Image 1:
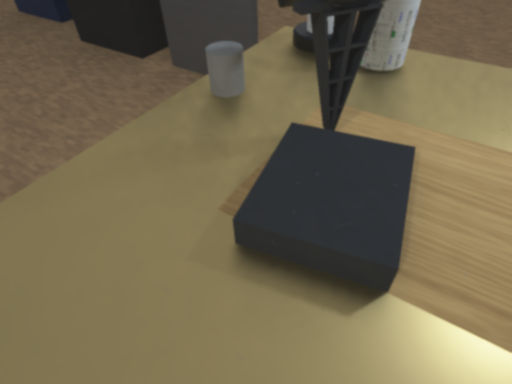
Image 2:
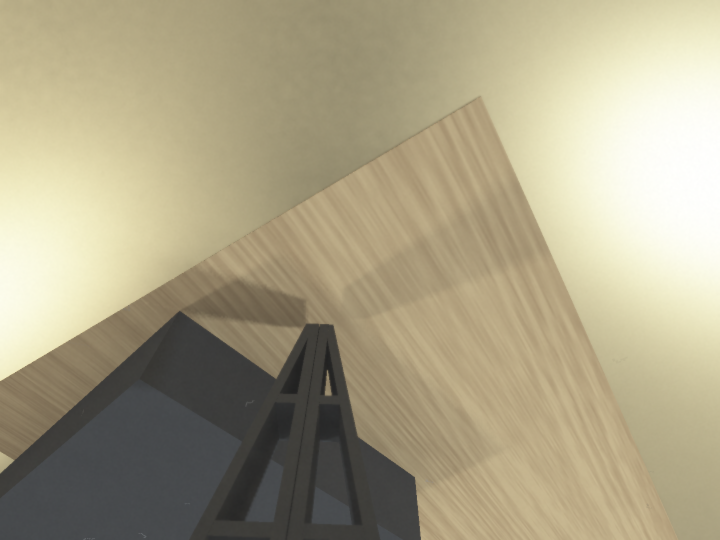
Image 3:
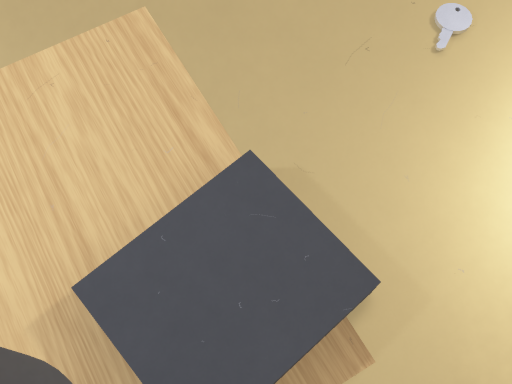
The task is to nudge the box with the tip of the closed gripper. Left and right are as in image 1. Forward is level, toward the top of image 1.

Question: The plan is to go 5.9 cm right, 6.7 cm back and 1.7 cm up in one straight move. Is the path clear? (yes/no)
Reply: no
